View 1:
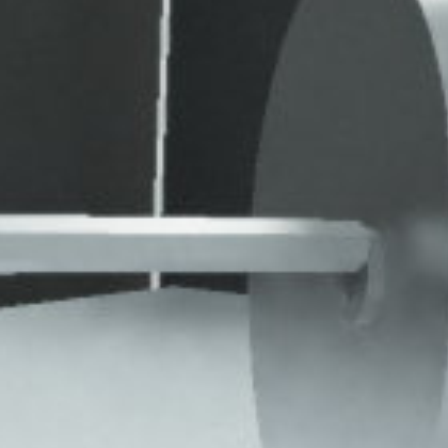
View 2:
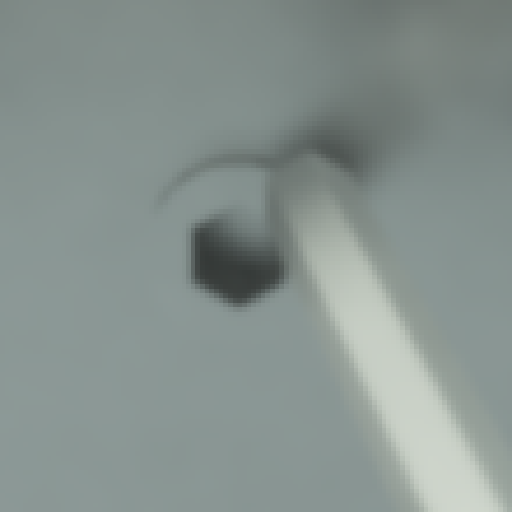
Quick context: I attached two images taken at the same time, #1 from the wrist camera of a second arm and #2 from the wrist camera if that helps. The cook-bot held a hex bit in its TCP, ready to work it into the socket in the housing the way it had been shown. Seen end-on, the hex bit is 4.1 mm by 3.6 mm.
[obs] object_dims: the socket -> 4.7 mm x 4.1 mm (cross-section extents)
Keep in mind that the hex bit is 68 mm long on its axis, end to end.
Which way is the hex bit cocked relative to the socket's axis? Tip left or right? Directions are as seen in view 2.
Left
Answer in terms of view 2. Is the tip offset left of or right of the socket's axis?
Right
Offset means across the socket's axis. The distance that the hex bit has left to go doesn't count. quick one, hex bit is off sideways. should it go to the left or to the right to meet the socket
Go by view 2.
to the left
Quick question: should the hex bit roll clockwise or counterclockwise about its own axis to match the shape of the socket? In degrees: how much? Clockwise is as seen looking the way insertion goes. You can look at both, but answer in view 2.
0 degrees
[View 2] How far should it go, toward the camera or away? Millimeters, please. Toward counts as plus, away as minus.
-3.5 mm
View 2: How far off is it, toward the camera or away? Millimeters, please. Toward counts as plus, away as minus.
+3.5 mm
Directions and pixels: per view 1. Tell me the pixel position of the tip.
(359, 245)
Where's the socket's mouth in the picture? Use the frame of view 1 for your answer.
(351, 275)
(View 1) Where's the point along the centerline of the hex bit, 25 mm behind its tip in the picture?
(69, 244)
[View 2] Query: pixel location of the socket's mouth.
(238, 255)
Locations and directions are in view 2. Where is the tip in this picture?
(307, 196)
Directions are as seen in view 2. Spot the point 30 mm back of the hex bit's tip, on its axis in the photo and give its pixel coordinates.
(420, 415)
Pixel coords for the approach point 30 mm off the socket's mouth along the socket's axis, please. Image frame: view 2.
(153, 486)
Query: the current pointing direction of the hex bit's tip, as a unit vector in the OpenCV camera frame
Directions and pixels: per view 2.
[-0.21, -0.13, 0.97]
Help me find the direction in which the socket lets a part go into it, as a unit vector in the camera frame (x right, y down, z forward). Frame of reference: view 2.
[0.00, -0.12, 0.99]
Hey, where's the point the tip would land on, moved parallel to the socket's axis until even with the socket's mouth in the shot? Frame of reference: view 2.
(308, 194)
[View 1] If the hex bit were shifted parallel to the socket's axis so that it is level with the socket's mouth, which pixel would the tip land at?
(365, 246)
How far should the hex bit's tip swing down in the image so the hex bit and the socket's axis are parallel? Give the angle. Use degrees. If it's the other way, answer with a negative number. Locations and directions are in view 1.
1
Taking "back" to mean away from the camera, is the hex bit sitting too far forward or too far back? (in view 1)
too far forward
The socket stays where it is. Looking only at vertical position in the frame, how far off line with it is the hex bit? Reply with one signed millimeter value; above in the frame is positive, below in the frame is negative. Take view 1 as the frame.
+2.4 mm
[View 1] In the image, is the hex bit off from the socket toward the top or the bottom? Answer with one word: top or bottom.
top
